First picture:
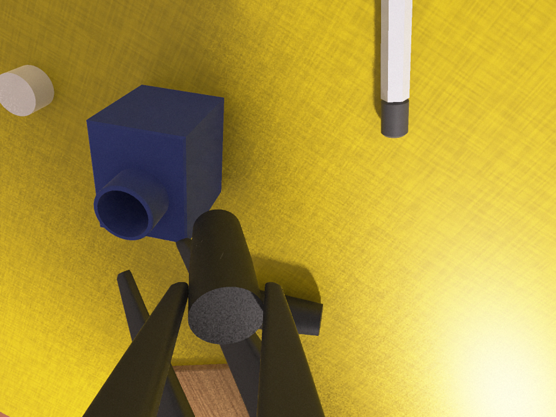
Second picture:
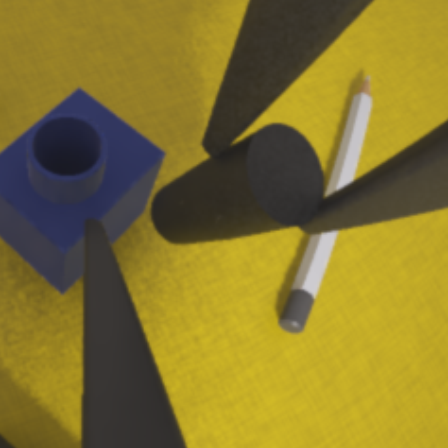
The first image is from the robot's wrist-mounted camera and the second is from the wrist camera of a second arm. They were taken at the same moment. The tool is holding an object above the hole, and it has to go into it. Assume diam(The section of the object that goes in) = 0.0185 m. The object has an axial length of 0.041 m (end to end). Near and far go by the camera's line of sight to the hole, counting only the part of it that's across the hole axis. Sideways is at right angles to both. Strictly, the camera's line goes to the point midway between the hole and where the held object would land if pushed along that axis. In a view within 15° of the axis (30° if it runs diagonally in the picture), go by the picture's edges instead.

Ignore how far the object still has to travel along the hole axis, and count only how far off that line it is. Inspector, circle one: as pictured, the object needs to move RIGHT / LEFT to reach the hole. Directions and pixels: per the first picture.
Left
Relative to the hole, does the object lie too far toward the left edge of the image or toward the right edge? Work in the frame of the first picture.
It lies too far toward the right edge.
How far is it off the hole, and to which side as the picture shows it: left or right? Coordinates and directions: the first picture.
28.0 mm to the right
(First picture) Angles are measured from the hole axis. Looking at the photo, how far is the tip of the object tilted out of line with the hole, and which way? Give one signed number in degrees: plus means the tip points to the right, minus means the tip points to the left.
-17°
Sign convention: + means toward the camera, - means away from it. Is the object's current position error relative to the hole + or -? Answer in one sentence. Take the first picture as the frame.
The error is +.
